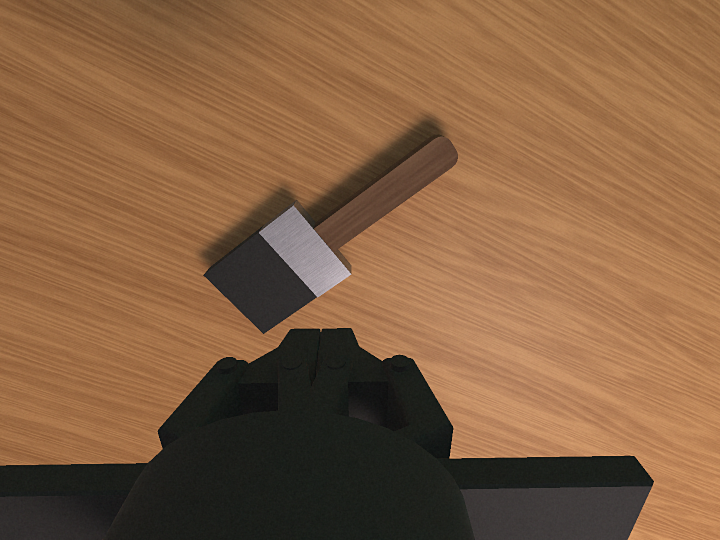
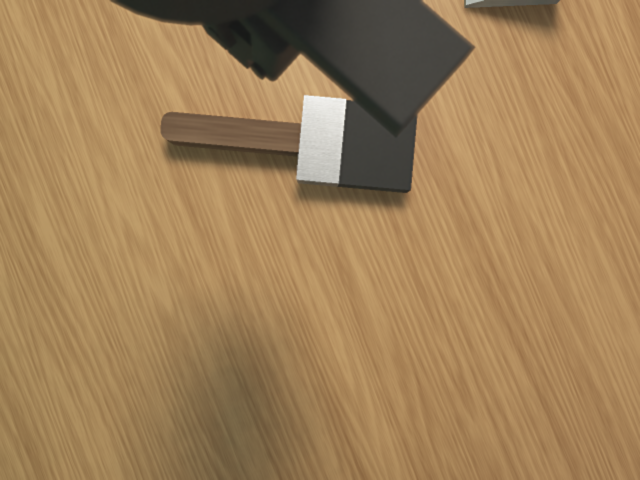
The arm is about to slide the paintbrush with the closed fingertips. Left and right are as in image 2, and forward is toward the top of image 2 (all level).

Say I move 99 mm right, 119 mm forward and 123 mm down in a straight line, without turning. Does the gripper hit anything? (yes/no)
no
